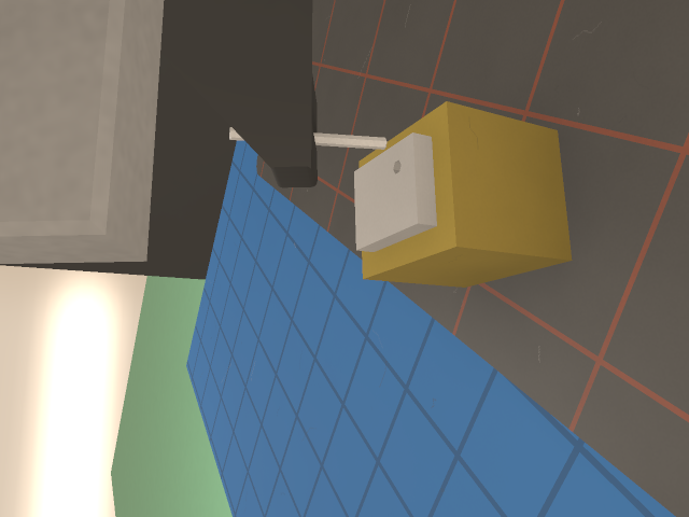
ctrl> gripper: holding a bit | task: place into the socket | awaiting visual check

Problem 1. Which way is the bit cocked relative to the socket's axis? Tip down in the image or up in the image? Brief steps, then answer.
Tip at (385, 143)
30 mm back along its center line: (274, 136)
If it were straight, that would be at (282, 122)
The difference has a component of 15.3 px down in the image
At about 4.06 px/mm, that's 15.3 / 4.06 = 3.8 mm
Its back end leans asin(3.8 / 30) = 7° that way, so its tip points up in the image
Final answer: up

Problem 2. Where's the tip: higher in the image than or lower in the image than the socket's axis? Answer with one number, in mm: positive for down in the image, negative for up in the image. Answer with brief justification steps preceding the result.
Tip at (385, 143), socket at (397, 167)
Gap along the axis ≈ 7.5 mm
Pushed straight in, it lands at (408, 148)
Its miss has a component of 20.4 px up in the image
Scale that way ≈ 3.66 px/mm
Offset = 20.4 / 3.66 = 5.6 mm
Final answer: -5.6

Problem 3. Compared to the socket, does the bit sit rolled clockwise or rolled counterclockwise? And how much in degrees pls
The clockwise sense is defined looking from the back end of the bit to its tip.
Hard to tell from this view: probably between 24° clockwise and 18° counterclockwise. I'd look again from closer, or from another side.

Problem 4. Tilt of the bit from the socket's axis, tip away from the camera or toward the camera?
toward

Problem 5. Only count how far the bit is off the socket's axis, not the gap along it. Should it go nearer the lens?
No

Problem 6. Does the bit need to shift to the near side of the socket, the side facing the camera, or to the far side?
far

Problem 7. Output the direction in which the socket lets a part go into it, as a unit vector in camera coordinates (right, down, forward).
[0.88, 0.09, 0.47]

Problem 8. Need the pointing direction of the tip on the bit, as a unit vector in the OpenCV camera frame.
[0.97, 0.01, 0.25]

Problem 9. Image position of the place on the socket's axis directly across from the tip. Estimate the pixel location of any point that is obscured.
(374, 162)
